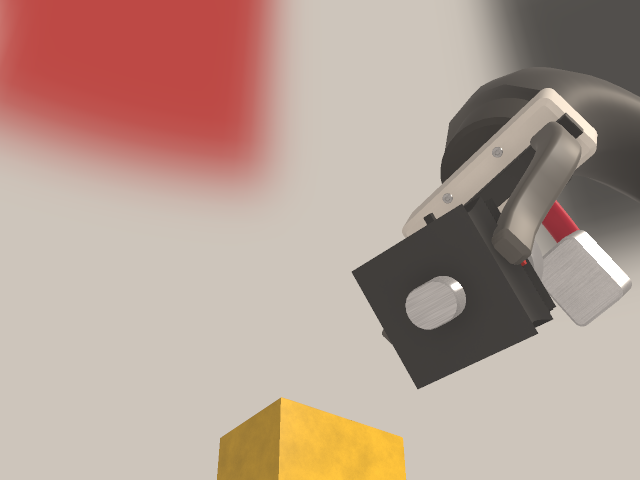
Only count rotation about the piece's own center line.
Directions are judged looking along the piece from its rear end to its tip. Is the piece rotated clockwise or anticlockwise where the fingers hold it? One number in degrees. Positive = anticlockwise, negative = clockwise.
10.2
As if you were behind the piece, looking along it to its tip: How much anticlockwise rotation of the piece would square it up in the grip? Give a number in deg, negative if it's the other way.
-10.2
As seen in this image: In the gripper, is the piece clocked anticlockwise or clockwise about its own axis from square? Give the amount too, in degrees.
clockwise, 10.2°
